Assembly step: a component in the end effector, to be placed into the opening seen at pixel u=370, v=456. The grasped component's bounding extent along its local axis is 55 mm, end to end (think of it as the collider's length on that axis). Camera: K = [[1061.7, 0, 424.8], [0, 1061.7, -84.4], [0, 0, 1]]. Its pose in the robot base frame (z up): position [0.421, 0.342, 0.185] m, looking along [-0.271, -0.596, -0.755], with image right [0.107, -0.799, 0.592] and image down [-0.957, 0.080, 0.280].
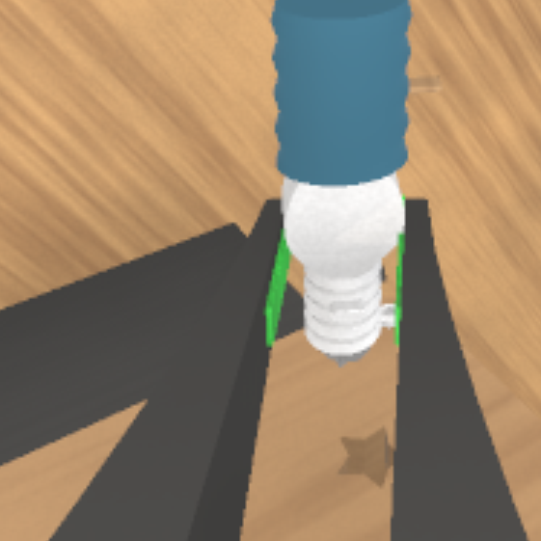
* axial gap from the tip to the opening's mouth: 7.3 mm
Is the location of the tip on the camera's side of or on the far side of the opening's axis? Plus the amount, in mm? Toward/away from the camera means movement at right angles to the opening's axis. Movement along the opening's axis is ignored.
far side, 9.6 mm
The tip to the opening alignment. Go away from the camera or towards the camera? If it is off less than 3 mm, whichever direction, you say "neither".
towards
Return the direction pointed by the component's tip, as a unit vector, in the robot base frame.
[-0.99, -0.14, -0.06]
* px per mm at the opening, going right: 7.8
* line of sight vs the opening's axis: 44°
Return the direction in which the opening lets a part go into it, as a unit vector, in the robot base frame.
[-0.99, -0.10, 0.00]
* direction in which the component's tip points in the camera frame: [-0.03, 0.92, 0.40]
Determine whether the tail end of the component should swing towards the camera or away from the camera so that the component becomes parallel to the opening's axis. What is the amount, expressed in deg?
away, 4°
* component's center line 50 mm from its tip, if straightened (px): (343, 16)
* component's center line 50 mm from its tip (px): (342, 32)
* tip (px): (343, 356)
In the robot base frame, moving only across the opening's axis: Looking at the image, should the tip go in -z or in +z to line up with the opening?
+z
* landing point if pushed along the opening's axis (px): (343, 399)
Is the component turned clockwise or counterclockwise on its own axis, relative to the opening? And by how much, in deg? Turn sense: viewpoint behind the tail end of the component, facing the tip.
clockwise, 26°
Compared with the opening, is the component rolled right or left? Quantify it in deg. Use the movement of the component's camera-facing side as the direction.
left, 26°
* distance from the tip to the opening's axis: 10.3 mm
